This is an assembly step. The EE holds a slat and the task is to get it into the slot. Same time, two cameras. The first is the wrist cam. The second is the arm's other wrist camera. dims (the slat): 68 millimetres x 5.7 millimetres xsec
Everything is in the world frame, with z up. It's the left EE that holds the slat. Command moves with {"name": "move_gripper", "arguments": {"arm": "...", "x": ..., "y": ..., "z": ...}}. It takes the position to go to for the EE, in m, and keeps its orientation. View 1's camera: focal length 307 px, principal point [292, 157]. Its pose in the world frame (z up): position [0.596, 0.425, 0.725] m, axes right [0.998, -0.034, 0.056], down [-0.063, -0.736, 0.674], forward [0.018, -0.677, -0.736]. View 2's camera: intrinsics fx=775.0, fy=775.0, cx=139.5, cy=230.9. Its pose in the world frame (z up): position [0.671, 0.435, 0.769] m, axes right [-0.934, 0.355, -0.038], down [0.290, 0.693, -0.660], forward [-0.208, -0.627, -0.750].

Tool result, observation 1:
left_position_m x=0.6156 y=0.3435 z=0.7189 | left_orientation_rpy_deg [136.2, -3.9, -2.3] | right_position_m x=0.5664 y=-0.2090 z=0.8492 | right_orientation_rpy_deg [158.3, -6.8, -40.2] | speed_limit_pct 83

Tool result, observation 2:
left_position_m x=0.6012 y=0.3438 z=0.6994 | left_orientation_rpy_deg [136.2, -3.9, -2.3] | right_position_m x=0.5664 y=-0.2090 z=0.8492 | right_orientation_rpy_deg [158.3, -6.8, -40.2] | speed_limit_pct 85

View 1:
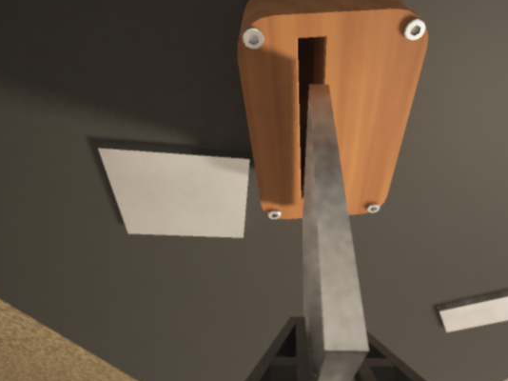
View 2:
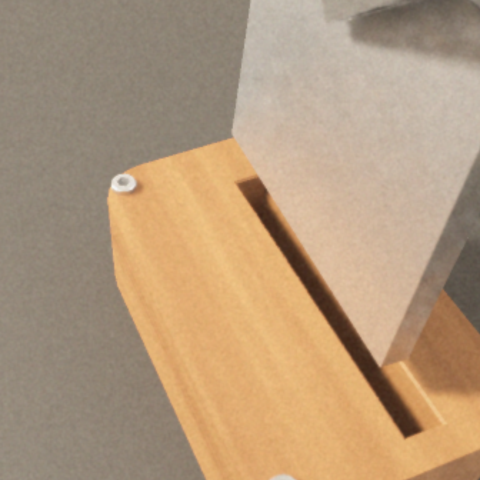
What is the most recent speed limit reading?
85%

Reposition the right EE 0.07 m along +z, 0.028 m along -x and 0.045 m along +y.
{"name": "move_gripper", "arguments": {"arm": "right", "x": 0.5384, "y": -0.1640, "z": 0.9192}}

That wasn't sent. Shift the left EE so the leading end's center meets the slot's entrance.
{"name": "move_gripper", "arguments": {"arm": "left", "x": 0.6010, "y": 0.3531, "z": 0.6920}}
